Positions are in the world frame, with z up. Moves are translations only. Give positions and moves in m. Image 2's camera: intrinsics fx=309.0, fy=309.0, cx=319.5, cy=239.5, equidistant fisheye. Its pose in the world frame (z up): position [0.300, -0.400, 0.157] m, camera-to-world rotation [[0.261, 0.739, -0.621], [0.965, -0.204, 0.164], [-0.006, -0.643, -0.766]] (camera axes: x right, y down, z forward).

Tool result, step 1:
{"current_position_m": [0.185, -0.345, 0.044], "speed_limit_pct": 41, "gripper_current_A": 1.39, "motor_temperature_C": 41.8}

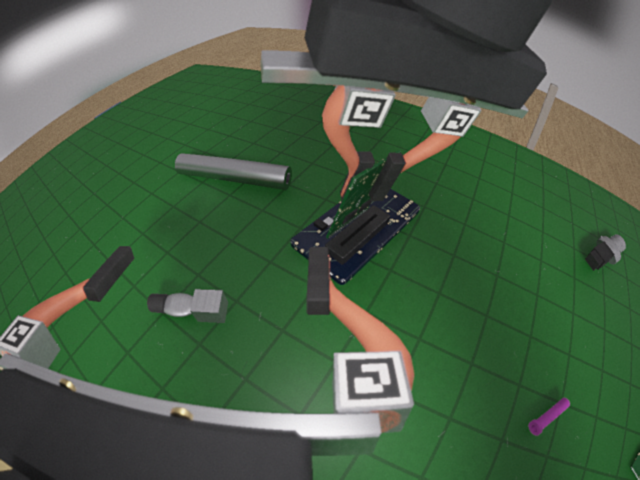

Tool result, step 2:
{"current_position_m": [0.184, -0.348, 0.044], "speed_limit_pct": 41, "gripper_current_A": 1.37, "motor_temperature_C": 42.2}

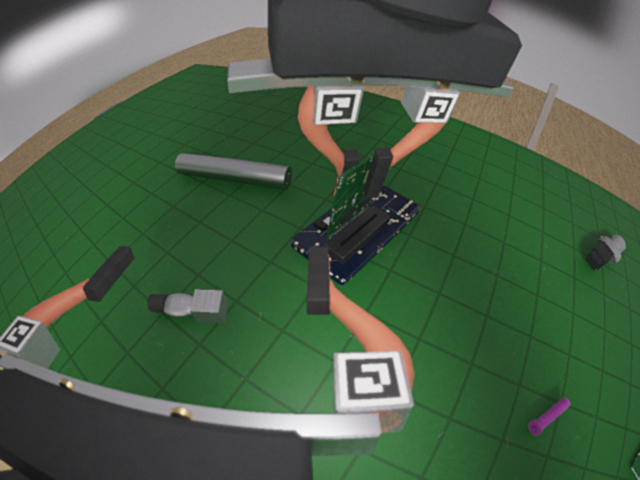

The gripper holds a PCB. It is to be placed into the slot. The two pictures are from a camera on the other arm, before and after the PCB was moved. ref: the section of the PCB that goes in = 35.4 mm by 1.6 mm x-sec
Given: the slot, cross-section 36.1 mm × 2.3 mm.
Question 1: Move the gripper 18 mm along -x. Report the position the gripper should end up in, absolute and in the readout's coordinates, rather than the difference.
[0.166, -0.348, 0.044]
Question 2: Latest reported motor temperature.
42.2 C
